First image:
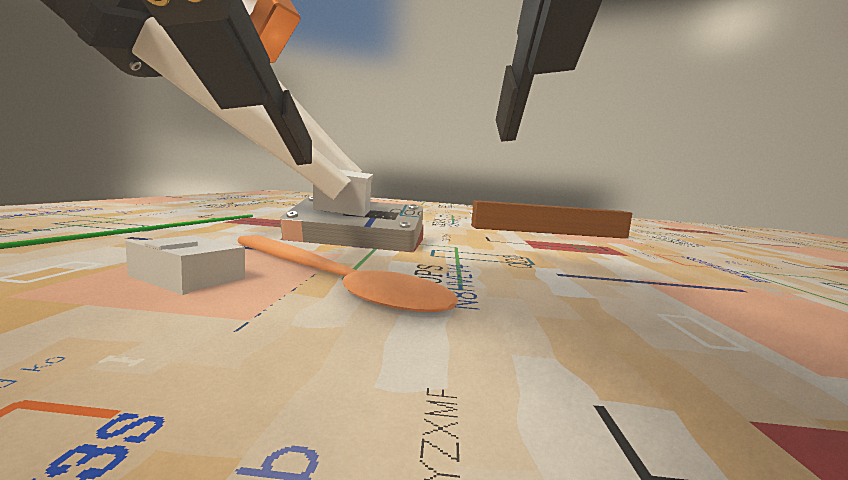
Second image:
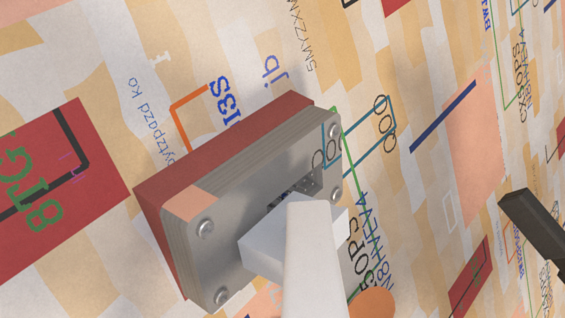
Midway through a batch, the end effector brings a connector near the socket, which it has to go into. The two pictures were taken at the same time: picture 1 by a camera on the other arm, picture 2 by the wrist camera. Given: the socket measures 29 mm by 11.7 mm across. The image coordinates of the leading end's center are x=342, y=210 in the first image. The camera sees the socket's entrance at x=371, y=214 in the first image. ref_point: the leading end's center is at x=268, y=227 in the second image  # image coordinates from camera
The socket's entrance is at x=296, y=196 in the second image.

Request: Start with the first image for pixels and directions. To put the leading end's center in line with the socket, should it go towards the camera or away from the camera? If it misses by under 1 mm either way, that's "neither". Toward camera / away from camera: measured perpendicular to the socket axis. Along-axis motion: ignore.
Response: towards
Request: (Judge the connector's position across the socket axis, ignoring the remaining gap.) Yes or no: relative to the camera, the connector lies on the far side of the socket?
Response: Yes
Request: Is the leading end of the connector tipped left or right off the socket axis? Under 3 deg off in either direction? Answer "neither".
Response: left
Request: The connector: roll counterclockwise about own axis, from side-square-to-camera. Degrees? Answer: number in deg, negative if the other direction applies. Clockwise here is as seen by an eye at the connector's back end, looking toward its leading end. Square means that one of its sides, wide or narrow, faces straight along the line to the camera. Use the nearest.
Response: -18
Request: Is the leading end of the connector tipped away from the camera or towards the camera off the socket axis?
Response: towards
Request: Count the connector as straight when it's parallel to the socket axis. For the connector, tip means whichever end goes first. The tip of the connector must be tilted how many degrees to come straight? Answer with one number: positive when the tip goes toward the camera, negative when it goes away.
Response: -2°
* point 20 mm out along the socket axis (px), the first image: x=370, y=178
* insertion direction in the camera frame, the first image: [-0.04, 0.91, 0.41]
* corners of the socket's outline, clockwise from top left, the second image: x=266, y=206, x=321, y=161, x=323, y=187, x=270, y=233
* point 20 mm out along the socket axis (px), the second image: x=345, y=218
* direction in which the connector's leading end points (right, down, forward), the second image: [-0.78, -0.25, 0.57]
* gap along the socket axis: 1.2 mm
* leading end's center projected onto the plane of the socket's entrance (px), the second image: x=266, y=226
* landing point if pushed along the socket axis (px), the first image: x=342, y=212
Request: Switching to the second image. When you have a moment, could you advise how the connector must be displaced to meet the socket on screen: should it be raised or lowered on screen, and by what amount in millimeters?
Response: Raised, 13.3 mm
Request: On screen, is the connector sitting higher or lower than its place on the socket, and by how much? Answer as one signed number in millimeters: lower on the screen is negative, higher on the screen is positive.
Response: -13.3 mm
